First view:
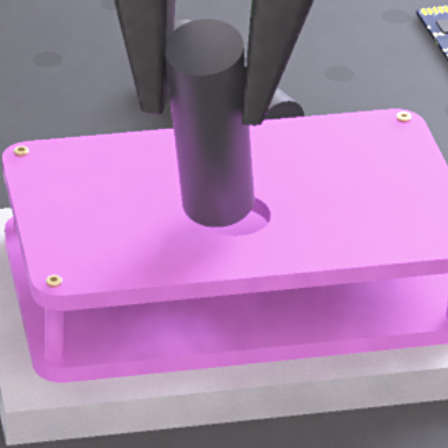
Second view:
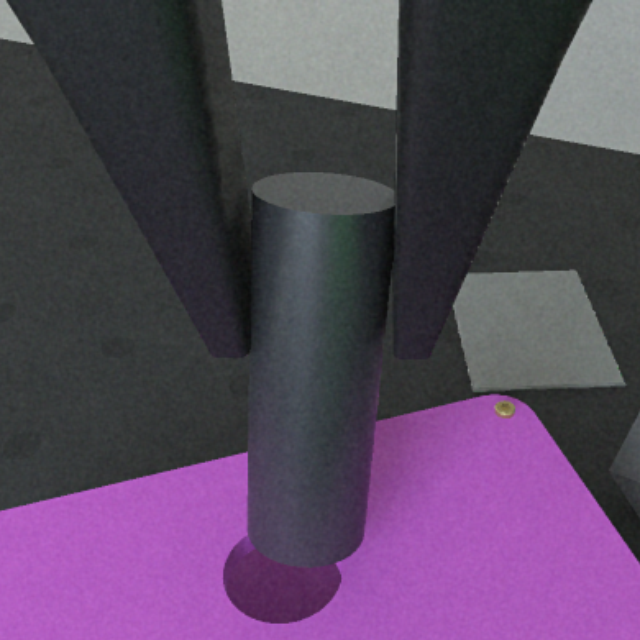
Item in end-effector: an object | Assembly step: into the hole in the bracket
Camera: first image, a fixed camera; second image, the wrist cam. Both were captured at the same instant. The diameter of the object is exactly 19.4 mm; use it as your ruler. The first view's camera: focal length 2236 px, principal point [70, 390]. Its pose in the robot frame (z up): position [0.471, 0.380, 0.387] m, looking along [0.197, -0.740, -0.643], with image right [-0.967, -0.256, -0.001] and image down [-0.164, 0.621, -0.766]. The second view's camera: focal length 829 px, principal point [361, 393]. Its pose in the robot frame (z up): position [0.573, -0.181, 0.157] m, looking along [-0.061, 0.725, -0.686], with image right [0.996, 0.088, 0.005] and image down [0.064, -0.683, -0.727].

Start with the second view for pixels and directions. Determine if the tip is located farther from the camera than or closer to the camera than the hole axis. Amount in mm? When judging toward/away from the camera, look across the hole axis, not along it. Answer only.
3 mm farther
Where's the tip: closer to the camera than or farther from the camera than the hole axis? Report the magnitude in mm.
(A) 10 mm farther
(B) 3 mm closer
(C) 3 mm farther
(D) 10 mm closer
C
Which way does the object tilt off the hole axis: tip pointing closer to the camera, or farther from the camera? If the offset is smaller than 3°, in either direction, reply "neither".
closer
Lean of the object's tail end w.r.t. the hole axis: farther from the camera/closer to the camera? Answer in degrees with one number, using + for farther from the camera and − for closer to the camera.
13
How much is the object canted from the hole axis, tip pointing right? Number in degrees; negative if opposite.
-6
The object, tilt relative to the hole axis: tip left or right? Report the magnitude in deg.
6° left
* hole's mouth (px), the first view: [233, 213]
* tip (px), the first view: [218, 199]
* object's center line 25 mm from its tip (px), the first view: [212, 134]
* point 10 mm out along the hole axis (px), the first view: [235, 182]
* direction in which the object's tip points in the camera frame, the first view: [0.11, 0.60, 0.79]
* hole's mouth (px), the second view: [282, 570]
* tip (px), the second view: [306, 527]
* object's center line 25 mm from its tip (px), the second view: [313, 396]
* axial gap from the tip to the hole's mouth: 7 mm
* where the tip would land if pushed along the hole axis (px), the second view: [307, 552]
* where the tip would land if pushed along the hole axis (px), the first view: [217, 220]
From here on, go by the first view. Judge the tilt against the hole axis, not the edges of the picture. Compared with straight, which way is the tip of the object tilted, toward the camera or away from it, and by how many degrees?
Away from the camera, 14°
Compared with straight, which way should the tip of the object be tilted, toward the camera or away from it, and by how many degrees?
Toward the camera, 14°
